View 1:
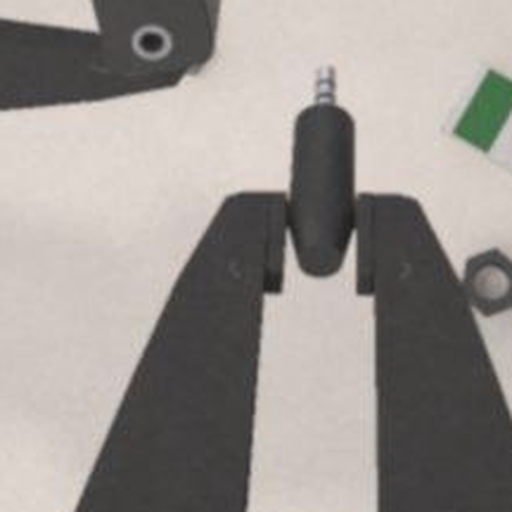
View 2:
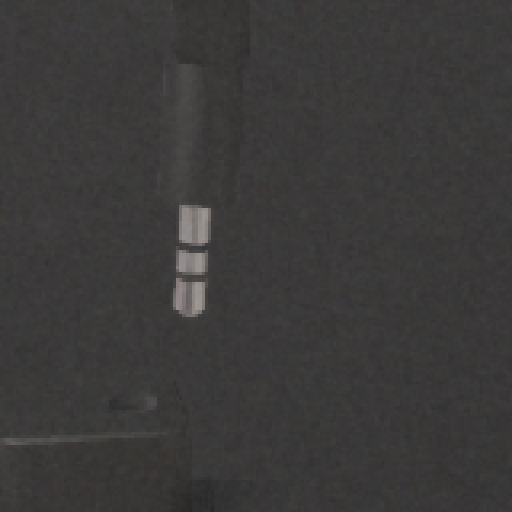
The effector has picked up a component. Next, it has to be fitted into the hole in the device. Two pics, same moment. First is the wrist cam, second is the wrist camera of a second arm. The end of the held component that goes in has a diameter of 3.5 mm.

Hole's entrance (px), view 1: (152, 42)
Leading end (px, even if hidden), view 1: (326, 72)
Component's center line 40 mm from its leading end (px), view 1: (320, 252)
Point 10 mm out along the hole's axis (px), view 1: (144, 76)
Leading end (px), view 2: (188, 311)
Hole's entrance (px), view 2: (126, 403)
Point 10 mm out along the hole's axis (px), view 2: (125, 306)
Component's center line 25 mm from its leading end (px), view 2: (203, 101)
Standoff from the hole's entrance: 0.3 mm
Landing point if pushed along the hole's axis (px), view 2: (188, 314)
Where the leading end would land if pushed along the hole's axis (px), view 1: (326, 71)
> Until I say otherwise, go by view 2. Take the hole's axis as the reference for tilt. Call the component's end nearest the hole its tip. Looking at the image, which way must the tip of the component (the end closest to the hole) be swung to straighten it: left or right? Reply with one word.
right
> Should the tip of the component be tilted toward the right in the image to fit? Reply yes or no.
yes
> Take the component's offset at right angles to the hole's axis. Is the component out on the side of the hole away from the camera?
Yes
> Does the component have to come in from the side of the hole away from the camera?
Yes
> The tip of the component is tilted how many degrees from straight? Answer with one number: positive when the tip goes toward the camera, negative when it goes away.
-2°
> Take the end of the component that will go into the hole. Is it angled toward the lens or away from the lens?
Away from the lens
